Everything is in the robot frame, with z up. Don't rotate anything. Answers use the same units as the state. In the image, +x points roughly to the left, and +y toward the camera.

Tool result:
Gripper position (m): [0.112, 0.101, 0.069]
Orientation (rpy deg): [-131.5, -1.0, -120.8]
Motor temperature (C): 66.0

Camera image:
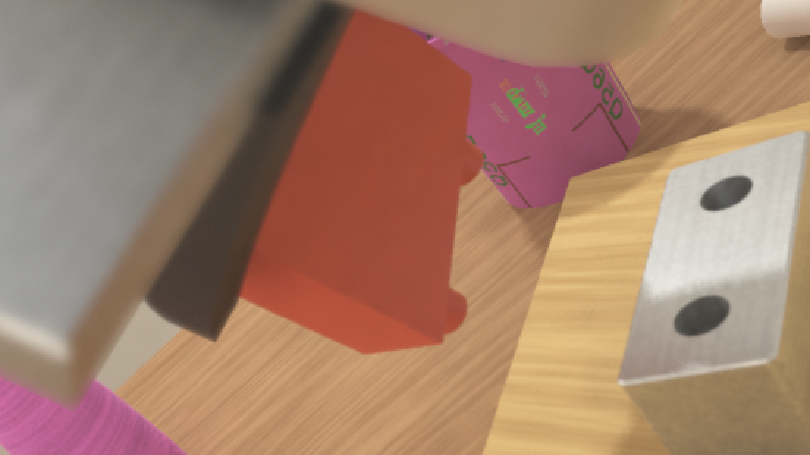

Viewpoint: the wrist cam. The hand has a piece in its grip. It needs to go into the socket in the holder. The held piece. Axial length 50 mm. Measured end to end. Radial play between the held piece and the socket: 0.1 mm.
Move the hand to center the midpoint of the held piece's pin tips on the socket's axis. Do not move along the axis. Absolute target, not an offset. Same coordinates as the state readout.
[0.086, 0.111, 0.069]
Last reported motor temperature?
66.0 C
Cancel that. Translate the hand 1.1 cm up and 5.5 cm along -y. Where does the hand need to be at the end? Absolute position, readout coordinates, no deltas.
[0.112, 0.046, 0.080]
